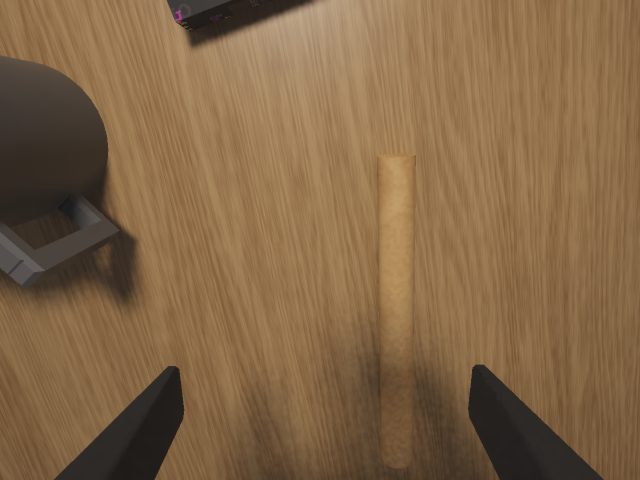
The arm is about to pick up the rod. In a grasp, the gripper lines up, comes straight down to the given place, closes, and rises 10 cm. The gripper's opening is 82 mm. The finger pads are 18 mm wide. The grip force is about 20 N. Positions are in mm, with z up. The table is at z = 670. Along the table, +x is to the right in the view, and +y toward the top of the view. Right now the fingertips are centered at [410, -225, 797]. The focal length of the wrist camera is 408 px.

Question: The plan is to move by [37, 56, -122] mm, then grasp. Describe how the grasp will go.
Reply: It's held firmly, and lifts cleanly.

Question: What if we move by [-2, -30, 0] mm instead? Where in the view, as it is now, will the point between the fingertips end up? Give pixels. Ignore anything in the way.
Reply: [318, 474]

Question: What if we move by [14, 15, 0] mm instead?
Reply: [375, 342]

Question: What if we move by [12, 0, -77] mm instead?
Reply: [350, 285]
